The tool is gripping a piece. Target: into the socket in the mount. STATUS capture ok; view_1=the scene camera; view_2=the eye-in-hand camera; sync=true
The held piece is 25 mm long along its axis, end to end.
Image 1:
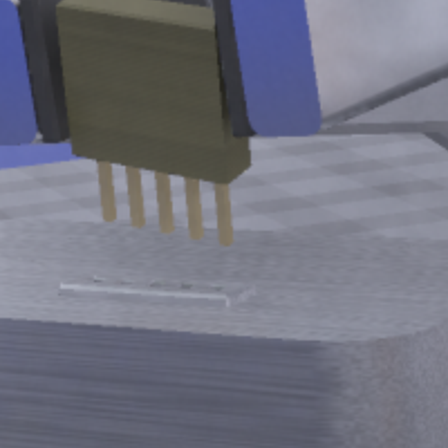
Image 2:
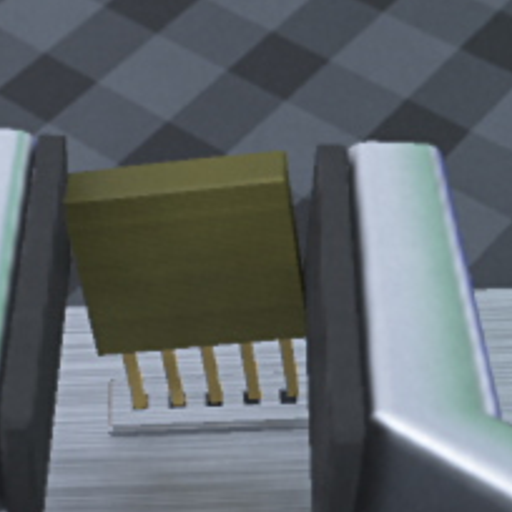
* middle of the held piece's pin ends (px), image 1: [167, 231]
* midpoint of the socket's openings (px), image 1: [155, 283]
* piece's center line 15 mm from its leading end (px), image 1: [154, 96]
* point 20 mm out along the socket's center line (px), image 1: [141, 87]
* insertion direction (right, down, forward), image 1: [0.08, 0.98, 0.19]
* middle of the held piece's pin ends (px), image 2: [216, 398]
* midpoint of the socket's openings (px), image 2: [213, 398]
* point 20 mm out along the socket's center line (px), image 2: [207, 259]
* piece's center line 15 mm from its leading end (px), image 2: [190, 266]
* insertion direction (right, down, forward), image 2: [0.07, 0.69, 0.72]
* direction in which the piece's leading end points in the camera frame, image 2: [0.18, 0.82, 0.54]
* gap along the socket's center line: 4.6 mm
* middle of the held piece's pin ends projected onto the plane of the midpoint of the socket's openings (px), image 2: [217, 428]
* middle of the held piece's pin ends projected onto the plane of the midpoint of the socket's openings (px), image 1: [170, 275]
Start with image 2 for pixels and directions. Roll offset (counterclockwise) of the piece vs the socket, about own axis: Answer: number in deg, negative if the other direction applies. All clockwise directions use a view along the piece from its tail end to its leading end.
-3
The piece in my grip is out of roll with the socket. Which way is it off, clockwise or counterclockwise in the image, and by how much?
Clockwise, by 3°.
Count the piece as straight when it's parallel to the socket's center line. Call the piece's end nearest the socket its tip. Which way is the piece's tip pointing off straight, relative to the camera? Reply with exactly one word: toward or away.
toward
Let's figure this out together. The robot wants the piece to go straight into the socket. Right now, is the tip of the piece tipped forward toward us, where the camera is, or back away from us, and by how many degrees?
Forward toward us, 13 degrees.
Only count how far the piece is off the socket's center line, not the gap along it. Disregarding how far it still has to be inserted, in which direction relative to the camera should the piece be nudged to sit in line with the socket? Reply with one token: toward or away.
away
